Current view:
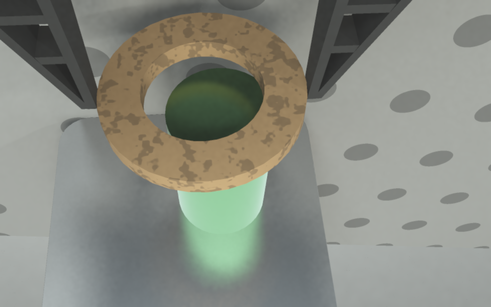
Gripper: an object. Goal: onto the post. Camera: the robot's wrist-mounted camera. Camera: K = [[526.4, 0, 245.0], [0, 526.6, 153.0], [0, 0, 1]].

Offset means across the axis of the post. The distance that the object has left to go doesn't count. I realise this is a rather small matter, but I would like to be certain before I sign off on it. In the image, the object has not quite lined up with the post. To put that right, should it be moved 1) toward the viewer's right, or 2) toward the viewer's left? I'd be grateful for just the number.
1
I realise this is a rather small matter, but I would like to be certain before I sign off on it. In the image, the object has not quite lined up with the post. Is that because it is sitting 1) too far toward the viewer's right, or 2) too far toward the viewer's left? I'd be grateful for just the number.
2
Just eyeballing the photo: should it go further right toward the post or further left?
It should go further right.
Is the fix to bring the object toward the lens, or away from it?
Away from the lens, 0.8 mm.
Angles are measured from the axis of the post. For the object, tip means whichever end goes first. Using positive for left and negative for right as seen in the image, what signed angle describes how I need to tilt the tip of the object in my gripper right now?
2°
